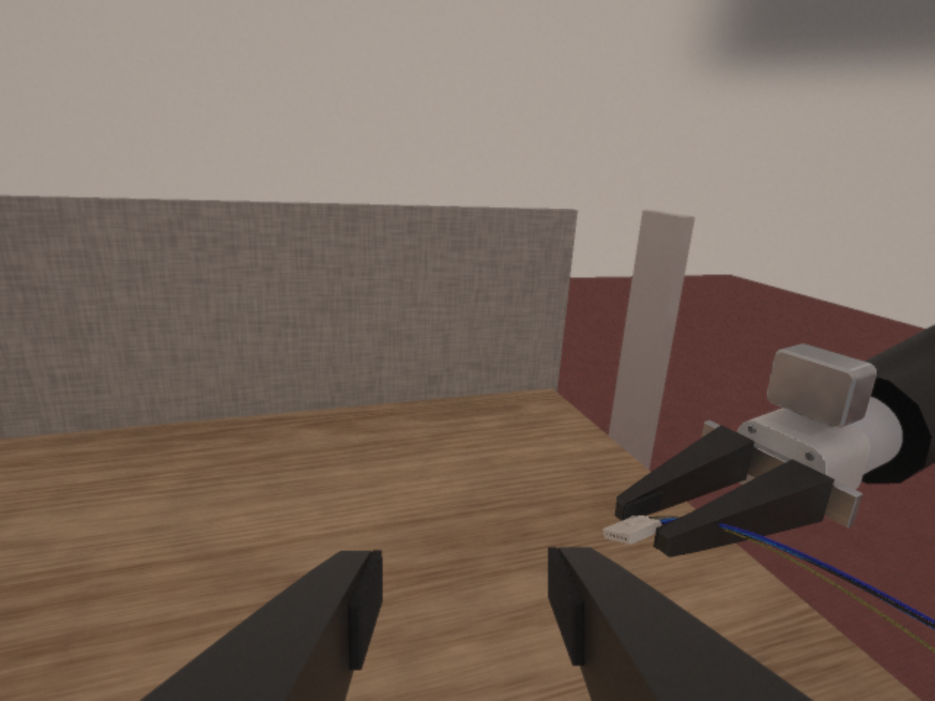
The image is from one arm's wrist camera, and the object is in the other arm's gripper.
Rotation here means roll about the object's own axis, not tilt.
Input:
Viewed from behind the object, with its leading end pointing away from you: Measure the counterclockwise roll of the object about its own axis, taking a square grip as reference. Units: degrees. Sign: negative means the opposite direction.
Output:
-27
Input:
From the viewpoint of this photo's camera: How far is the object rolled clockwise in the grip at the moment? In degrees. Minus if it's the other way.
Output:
-27
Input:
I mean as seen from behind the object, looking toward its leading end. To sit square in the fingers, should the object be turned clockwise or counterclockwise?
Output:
Counterclockwise
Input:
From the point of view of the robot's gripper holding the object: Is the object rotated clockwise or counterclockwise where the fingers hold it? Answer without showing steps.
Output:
Clockwise
